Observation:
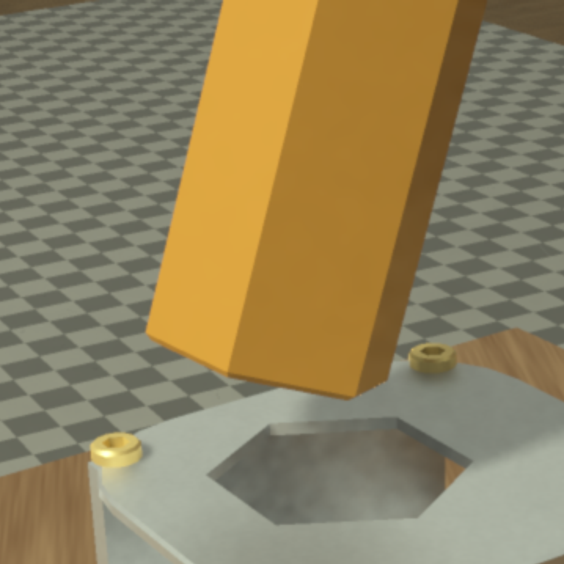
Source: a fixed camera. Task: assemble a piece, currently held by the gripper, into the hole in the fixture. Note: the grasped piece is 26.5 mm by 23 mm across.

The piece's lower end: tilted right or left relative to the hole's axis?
left
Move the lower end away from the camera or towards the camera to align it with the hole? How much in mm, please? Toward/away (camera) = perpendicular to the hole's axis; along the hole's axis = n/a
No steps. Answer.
away, 0.4 mm
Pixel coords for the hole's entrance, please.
(339, 468)
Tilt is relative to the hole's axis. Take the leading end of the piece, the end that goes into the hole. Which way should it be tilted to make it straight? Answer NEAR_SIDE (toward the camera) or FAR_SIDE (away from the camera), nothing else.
FAR_SIDE
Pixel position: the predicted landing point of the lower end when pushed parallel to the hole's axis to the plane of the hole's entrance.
(272, 472)
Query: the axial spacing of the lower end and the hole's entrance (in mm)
12.6 mm
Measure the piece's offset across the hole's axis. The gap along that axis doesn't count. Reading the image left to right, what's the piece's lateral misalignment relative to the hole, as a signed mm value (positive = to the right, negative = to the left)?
-7.2 mm
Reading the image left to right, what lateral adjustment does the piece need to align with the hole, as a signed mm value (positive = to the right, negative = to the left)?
+7.2 mm
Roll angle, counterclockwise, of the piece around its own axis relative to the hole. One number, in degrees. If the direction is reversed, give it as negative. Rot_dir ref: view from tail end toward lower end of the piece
9
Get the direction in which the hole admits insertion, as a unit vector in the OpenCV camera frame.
[0.06, 0.92, 0.39]
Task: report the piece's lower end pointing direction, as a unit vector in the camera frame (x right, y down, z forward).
[-0.23, 0.95, 0.21]
